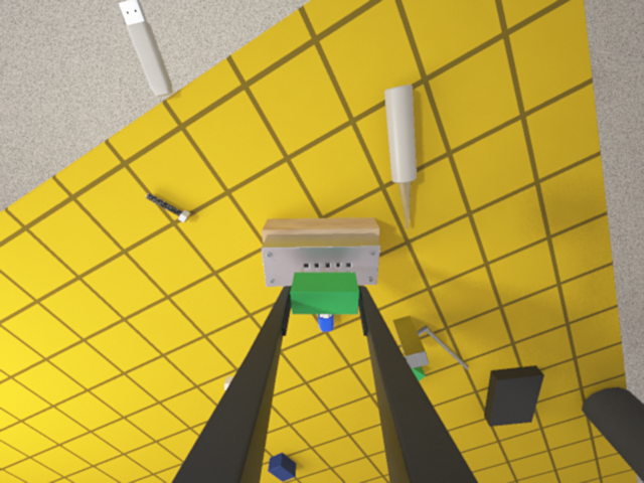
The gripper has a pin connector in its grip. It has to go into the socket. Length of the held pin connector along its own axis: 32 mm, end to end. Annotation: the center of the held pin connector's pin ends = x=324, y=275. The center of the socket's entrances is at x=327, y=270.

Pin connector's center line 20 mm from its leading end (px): x=324, y=291
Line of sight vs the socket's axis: 31 degrees
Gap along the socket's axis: 11.7 mm
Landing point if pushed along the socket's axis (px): x=324, y=266
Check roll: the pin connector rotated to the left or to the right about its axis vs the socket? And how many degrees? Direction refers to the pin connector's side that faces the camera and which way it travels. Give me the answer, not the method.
1 degree right
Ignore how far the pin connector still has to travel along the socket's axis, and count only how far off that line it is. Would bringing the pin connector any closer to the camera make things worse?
Yes
